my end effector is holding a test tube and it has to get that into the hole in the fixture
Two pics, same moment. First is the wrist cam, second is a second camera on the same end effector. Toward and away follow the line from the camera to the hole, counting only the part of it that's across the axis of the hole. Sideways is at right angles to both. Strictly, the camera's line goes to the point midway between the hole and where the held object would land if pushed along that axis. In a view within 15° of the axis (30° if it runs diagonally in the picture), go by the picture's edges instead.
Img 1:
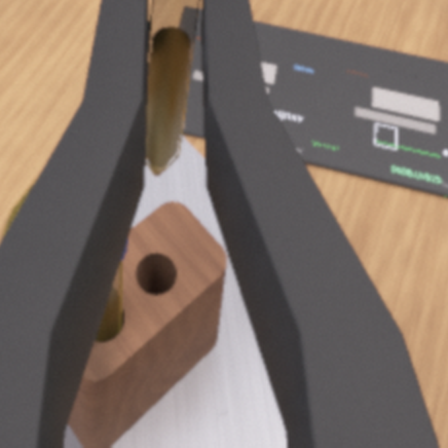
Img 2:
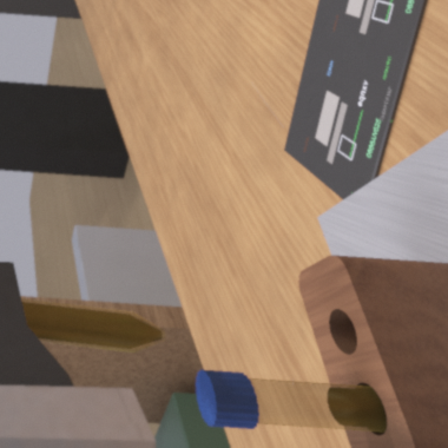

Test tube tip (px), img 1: (156, 171)
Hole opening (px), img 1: (156, 273)
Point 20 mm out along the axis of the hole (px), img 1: (158, 224)
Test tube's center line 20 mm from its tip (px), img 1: (164, 107)
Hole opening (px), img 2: (342, 331)
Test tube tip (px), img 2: (164, 335)
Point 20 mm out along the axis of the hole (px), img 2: (263, 326)
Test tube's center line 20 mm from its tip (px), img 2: (82, 325)
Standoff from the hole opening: 47.1 mm
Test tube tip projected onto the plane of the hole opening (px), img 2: (357, 348)
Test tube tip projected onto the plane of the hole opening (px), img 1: (151, 296)
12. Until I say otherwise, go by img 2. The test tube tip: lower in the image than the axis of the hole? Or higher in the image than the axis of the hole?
Lower
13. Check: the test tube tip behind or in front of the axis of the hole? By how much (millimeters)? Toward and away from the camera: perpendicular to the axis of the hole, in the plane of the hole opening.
4.1 mm in front
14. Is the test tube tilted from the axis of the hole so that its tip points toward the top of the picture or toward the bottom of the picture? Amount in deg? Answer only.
2° down
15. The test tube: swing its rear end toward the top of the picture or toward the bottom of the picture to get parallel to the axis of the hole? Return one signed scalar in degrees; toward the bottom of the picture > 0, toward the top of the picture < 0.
2
